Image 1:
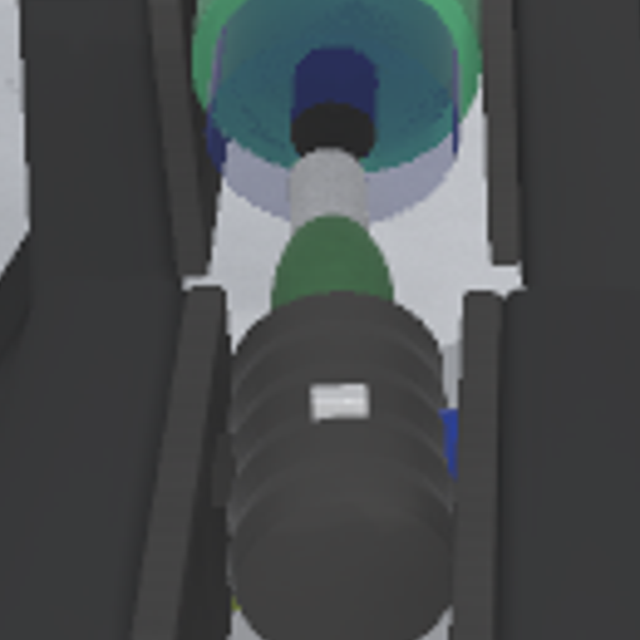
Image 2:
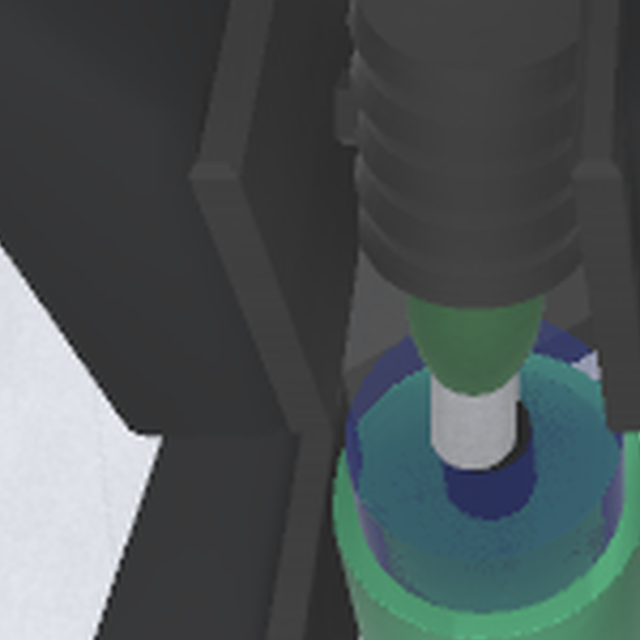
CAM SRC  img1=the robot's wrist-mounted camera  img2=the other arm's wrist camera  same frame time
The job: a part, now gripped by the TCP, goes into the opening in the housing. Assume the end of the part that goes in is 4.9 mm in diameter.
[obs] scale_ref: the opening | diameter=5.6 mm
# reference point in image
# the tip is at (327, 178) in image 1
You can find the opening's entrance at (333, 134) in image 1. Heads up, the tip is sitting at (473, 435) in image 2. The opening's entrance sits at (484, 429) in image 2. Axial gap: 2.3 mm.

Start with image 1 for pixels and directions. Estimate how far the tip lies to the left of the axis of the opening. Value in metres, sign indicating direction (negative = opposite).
0.0002

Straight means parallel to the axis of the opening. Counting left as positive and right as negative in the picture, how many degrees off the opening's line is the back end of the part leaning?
-4°

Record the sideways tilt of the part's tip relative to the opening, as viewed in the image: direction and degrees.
Left, 4°

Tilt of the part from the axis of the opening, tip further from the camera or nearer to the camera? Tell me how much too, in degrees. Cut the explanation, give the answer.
further, 6°

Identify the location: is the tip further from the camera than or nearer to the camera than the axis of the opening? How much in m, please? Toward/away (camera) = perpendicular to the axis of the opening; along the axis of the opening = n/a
further, 0.0017 m

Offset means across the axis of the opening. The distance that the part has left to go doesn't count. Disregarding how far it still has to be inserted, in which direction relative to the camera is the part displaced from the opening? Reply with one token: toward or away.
away
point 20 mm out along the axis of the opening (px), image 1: (320, 371)
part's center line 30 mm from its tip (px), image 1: (343, 525)
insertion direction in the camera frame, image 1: [-0.03, -0.56, 0.83]
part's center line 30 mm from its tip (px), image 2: (479, 52)
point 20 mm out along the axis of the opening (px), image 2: (459, 226)
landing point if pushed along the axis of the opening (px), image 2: (475, 455)
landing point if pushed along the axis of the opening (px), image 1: (328, 154)
